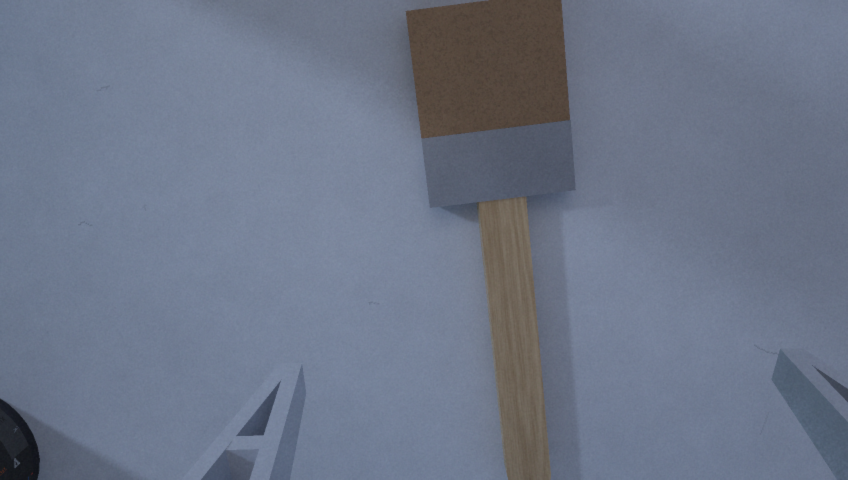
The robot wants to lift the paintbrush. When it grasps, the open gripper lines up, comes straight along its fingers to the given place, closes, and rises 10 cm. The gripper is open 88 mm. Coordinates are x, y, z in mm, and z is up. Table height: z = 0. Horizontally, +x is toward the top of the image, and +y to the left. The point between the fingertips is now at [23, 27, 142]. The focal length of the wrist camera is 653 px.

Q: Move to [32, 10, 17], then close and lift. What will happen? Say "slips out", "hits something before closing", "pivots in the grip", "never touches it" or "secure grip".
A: never touches it

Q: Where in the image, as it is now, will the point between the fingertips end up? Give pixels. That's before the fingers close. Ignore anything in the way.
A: [524, 207]
